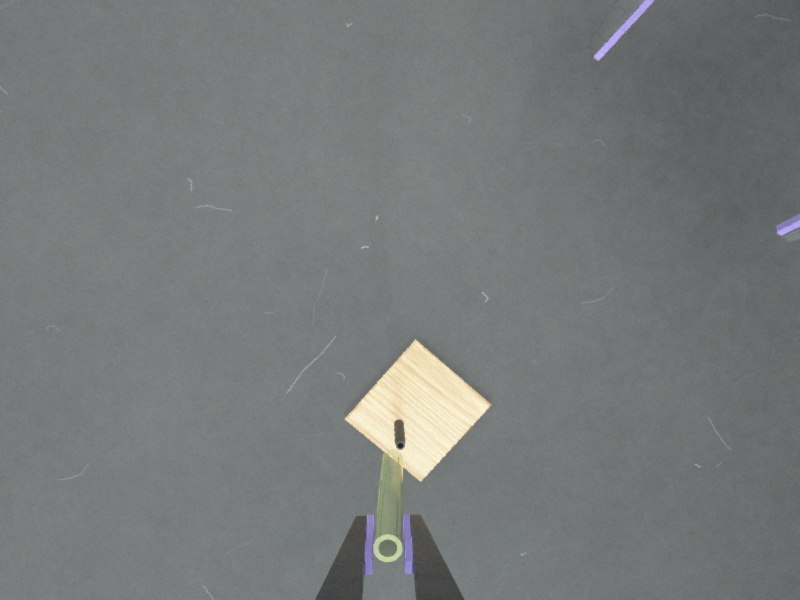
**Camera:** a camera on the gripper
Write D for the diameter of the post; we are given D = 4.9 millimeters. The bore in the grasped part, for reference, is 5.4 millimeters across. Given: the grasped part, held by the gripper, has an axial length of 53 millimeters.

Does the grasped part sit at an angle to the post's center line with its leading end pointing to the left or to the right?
Right

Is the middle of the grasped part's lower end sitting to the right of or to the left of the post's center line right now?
Left
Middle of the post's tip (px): (400, 445)
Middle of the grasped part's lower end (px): (392, 458)
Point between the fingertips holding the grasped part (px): (388, 520)
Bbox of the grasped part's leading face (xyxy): [382, 448, 402, 468]
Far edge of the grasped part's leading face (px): (393, 468)
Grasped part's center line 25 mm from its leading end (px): (390, 492)
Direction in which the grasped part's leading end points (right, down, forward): [0.01, -0.11, 0.99]
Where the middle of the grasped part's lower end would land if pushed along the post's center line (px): (392, 449)
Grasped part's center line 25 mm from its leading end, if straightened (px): (393, 492)
